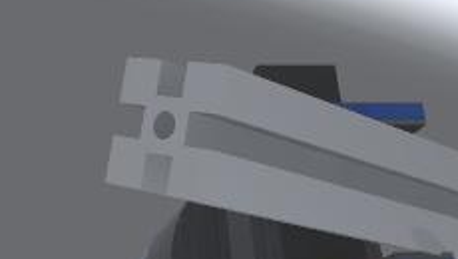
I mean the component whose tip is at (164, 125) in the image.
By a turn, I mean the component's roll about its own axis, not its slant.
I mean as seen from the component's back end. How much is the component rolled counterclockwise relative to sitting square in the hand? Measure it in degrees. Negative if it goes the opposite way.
+18

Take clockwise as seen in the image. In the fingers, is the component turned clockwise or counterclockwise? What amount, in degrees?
clockwise, 18°

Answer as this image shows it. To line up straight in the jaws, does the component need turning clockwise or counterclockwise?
counterclockwise

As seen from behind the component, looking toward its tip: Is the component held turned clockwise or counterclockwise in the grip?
counterclockwise
